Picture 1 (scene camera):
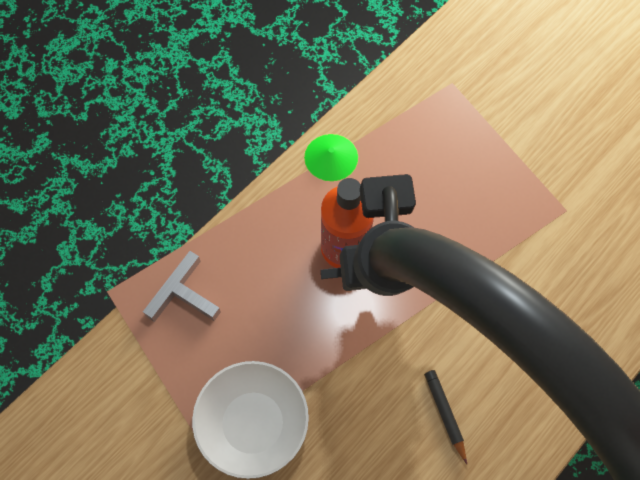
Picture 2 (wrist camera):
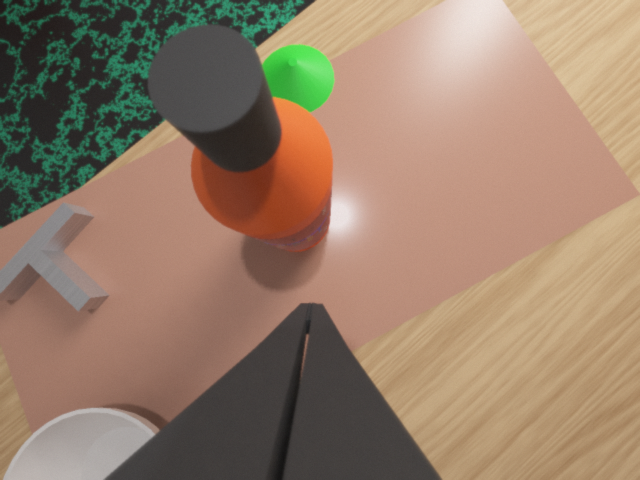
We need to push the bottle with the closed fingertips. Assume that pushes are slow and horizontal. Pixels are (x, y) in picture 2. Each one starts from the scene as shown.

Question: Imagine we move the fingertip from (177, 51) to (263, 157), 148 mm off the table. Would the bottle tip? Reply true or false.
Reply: true

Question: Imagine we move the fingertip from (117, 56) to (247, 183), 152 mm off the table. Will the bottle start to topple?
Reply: Yes
